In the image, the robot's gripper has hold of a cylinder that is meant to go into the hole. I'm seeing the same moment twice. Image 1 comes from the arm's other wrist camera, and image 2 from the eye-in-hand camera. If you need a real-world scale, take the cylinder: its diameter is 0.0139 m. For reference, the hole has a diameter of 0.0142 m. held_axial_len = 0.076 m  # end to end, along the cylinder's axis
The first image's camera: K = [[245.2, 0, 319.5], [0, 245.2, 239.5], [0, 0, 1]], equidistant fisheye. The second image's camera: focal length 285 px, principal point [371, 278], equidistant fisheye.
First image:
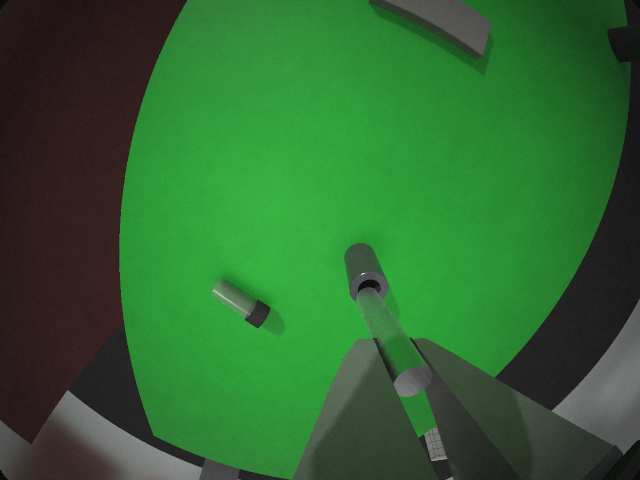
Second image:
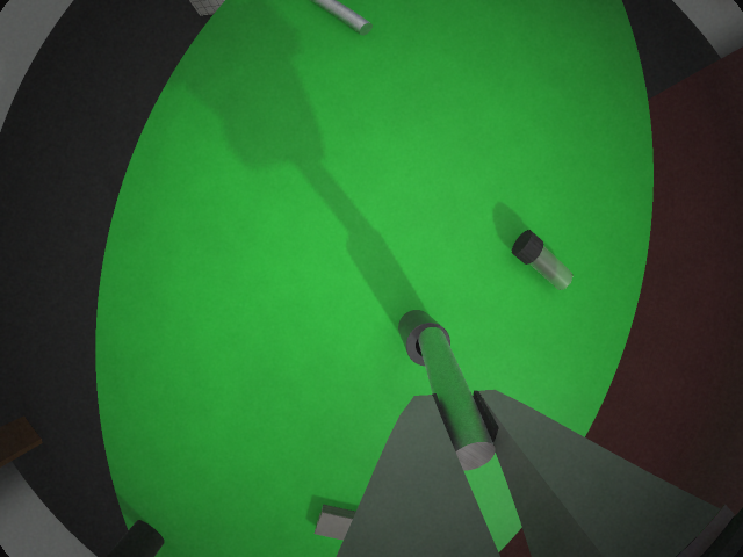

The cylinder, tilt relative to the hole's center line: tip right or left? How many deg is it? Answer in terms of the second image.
Right, 1 deg
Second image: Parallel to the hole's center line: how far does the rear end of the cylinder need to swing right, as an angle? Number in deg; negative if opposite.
1
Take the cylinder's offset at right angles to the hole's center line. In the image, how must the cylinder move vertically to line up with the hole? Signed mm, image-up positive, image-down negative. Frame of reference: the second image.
-4.1 mm
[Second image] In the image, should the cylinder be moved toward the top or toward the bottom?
Bottom
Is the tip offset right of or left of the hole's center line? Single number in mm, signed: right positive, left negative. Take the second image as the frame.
0.7
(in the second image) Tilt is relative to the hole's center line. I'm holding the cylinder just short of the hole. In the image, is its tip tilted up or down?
Up
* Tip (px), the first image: [367, 298]
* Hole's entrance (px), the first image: [369, 289]
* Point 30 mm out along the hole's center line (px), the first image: [378, 321]
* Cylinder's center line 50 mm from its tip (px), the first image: [391, 341]
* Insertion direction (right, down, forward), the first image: [0.01, -0.37, 0.93]
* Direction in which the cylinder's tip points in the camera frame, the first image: [-0.02, -0.15, 0.99]
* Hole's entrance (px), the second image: [428, 345]
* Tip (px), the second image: [431, 339]
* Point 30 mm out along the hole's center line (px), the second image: [442, 364]
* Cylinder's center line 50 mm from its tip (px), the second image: [454, 402]
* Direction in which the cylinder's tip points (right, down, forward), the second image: [0.02, -0.27, 0.96]
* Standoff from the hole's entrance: 3.2 mm
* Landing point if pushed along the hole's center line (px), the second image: [430, 337]
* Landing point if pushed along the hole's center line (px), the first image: [366, 295]
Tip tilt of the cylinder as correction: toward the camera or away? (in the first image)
As correction, the tip should be tilted 12° toward the camera.
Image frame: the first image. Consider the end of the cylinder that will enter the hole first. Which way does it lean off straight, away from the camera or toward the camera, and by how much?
Away from the camera, 12°
